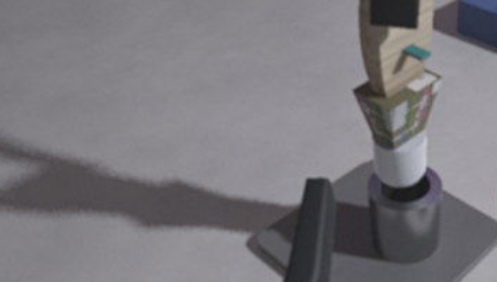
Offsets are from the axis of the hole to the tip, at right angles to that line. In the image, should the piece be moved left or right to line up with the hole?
Right

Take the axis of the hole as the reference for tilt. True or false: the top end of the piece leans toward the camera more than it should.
True

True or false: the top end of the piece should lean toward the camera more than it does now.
False

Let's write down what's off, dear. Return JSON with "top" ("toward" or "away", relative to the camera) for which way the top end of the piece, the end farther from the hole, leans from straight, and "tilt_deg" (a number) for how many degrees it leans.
{"top": "toward", "tilt_deg": 2}

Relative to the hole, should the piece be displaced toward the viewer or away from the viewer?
Toward the viewer
